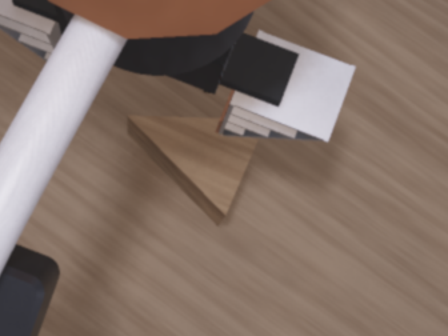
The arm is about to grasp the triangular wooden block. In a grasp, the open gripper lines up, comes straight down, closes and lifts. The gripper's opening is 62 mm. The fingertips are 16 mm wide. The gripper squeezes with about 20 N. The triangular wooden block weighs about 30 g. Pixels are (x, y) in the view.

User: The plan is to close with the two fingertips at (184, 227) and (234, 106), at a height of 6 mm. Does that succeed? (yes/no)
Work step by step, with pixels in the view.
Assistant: Way in: clear.
The fingers overlap it by 32 mm from their tips.
Width at the pads: 39 mm
Once gripped, the pads press on it about 20° from head-on.
Weight: about 30 g
Center of mass: (203, 158), 4 mm horizontally from the middle of where it's gripped
The pads can hold that.
Answer: yes
